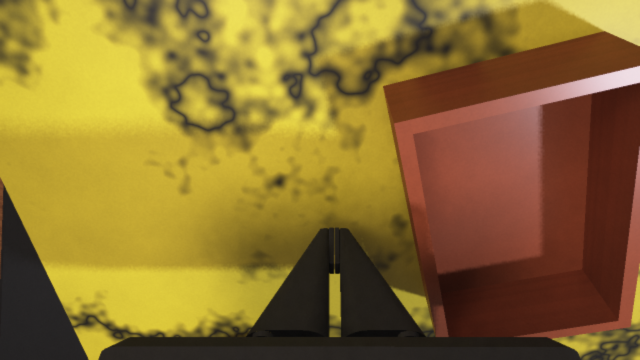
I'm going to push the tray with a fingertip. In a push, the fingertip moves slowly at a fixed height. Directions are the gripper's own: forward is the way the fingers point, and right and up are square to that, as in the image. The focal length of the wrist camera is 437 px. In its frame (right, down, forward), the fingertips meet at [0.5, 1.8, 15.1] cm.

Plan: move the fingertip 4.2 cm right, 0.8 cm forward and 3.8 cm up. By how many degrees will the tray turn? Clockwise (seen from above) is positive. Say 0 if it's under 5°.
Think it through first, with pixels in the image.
The push goes from [334, 232] to [475, 129].
In the image, it goes mostly right.
The center of mass is at [508, 205]. Projected to the push's height, it's at [504, 199].
The push's line passes above the center of mass.
Pushing right, above the center of mass, turns it clockwise.
Answer: 33

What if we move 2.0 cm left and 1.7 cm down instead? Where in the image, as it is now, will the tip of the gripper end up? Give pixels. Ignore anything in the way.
[281, 263]

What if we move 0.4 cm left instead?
[321, 233]

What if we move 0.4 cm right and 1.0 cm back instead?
[347, 257]

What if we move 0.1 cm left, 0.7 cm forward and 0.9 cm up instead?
[330, 200]
